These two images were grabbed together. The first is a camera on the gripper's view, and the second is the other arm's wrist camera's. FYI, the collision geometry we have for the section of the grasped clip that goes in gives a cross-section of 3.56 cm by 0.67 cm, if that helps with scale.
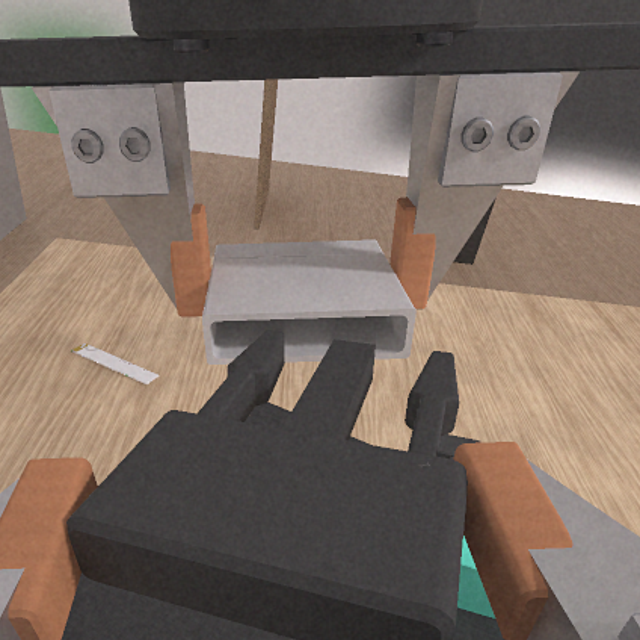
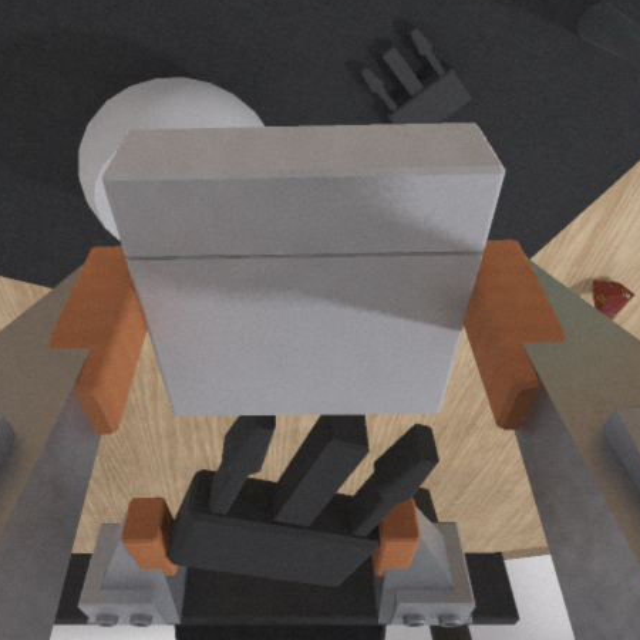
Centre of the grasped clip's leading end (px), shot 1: [353, 358]
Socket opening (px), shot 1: [308, 337]
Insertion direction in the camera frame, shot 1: [-0.03, -0.60, 0.80]

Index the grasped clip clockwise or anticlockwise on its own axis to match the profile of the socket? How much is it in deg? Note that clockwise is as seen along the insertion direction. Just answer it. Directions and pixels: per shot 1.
0.2 degrees clockwise
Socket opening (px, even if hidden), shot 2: [305, 384]
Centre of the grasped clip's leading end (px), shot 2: [348, 426]
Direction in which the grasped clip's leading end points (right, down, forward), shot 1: [0.33, -0.56, 0.76]
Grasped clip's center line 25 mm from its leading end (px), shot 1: [314, 441]
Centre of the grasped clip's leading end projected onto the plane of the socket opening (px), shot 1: [346, 331]
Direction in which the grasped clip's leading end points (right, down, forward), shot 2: [0.33, -0.76, -0.57]
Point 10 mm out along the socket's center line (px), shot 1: [313, 363]

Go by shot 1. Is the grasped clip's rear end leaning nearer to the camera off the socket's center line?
Yes

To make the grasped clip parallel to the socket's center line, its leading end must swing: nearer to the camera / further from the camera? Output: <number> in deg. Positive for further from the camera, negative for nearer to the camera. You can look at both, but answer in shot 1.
-6.4
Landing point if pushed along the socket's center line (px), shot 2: [351, 389]
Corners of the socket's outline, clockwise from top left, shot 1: [209, 321], [408, 315], [403, 352], [213, 358]
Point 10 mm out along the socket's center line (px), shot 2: [306, 421]
